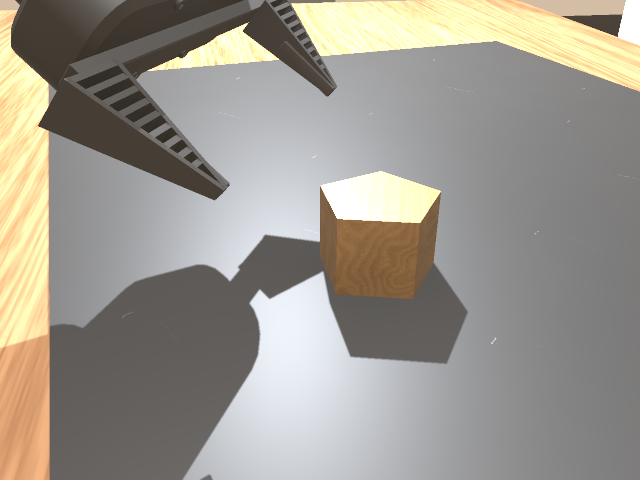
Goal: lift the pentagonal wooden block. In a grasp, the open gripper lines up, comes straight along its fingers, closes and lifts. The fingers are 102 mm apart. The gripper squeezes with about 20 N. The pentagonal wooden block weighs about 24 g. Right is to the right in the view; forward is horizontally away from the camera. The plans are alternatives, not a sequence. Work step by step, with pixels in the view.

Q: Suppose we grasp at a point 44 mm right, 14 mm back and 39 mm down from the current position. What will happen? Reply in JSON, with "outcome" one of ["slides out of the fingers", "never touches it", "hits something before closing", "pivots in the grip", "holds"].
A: Open fingertips: (373, 324) and (429, 190)
Their height above the table: 12 mm
Way in: clear.
The fingers overlap it by 32 mm from their tips.
Width at the pads: 43 mm
Once gripped, the pads press on it head-on.
Weight: about 24 g
Center of mass: (377, 233)
The pads can hold that.
Answer: {"outcome": "holds"}

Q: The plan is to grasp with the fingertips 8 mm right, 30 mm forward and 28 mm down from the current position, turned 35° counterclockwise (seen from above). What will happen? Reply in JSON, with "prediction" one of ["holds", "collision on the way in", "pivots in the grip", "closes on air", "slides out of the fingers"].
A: Open fingertips: (281, 130) and (350, 224)
Their height above the table: 23 mm
Way in: a finger hits the pentagonal wooden block at (335, 214).
Answer: {"prediction": "collision on the way in"}

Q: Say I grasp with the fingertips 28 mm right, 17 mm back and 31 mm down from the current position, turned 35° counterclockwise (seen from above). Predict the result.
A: Open fingertips: (324, 175) and (428, 309)
Their height above the table: 20 mm
Way in: clear.
The fingers overlap it by 17 mm from their tips.
Width at the pads: 36 mm
Once gripped, the pads press on it about 20° from head-on.
Weight: about 24 g
Center of mass: (377, 233)
The pads can hold that.
Answer: It's held firmly, and lifts cleanly.

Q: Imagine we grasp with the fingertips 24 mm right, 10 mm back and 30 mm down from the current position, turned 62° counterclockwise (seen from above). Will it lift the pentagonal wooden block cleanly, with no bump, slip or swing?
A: Open fingertips: (264, 179) and (469, 273)
Their height above the table: 20 mm
Way in: clear.
The fingers overlap it by 19 mm from their tips.
Width at the pads: 44 mm
Once gripped, the pads press on it head-on.
Weight: about 24 g
Center of mass: (377, 233)
The pads can hold that.
Answer: Yes.

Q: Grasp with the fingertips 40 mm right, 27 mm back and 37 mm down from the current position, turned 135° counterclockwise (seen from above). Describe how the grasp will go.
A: Open fingertips: (267, 295) and (514, 228)
Their height above the table: 14 mm
Way in: clear.
The fingers overlap it by 9 mm from their tips.
They meet a corner or a slope.
That's too steep for friction to hold.
Answer: It slips out as the fingers close.

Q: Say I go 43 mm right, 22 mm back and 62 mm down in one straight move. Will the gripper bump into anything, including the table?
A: Path of the gripper's tip: (288, 132) to (401, 310)
Height above the table: 50 mm to -12 mm
After 62 mm, a finger hits the table at (333, 366).
Answer: Yes

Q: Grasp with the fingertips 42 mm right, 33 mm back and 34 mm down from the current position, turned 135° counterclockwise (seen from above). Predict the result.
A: Open fingertips: (272, 297) and (524, 228)
Their height above the table: 17 mm
Way in: clear.
The fingers overlap it by 2 mm from their tips.
They only catch its edge, so the first finger pushes it aside.
Answer: A finger catches its edge, and pushes it aside.
